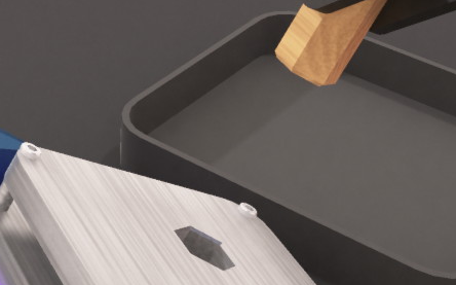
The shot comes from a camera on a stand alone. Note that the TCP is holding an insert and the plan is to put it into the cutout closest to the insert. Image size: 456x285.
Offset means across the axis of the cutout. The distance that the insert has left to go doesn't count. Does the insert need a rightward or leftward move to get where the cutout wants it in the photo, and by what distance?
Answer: Rightward, 3.1 mm
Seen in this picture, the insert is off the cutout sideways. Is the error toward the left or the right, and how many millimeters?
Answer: Toward the left, 3.1 mm
